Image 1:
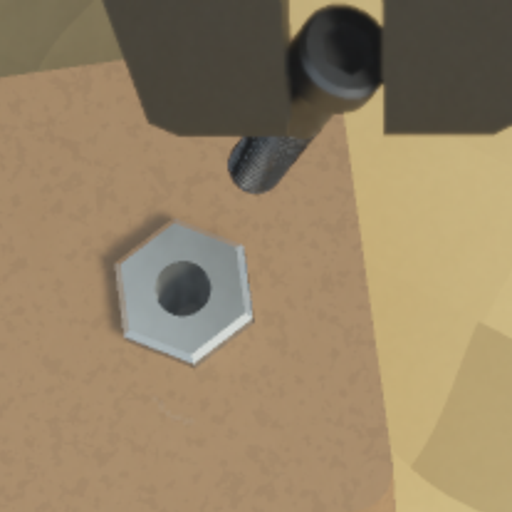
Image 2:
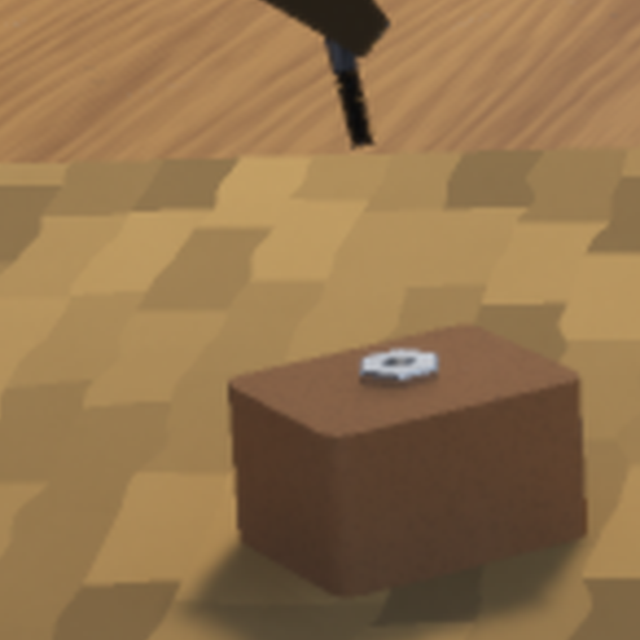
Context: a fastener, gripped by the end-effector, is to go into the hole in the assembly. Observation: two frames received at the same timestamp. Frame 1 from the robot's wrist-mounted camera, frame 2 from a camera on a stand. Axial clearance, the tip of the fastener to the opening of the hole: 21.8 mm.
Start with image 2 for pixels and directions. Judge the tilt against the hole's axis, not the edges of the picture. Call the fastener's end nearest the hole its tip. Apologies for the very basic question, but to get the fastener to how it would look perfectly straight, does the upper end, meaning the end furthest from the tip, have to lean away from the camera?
No

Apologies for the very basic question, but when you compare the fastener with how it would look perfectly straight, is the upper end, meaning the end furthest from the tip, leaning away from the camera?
Yes

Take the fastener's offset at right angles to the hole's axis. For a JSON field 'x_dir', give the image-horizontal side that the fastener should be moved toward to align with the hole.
right

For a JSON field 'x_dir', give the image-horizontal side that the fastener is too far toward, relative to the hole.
left

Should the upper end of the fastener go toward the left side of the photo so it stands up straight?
No

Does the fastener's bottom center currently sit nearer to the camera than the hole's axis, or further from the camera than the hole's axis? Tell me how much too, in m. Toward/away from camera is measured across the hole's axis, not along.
0.0053 m further

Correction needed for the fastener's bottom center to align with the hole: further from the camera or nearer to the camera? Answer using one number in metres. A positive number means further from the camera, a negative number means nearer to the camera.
-0.0053
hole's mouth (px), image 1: (182, 288)
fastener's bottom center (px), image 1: (253, 168)
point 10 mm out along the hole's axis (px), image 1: (166, 240)
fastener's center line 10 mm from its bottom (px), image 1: (310, 96)
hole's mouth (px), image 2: (398, 361)
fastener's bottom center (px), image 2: (363, 146)
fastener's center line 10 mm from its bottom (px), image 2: (341, 52)
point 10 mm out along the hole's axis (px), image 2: (393, 269)
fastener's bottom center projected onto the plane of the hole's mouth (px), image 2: (376, 347)
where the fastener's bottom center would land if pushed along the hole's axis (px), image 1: (277, 283)
